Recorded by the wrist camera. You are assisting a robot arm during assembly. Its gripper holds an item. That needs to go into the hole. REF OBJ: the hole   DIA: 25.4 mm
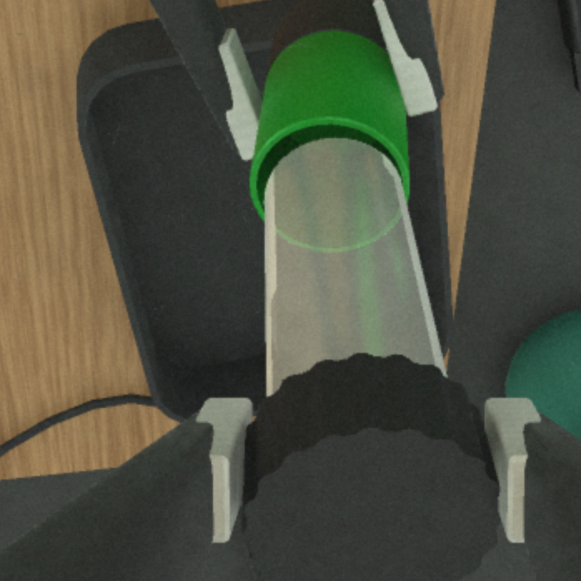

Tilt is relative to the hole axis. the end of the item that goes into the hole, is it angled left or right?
left

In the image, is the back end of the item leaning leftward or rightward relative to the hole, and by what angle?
Rightward, 5°

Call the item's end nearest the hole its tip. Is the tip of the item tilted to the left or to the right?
The tip is tilted to the left.

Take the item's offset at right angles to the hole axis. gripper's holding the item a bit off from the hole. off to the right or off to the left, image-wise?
to the right

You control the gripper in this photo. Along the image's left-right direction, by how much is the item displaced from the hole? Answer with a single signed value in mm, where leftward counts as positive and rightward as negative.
-1 mm

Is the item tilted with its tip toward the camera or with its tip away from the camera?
It's tilted 4° with its tip away from the camera.
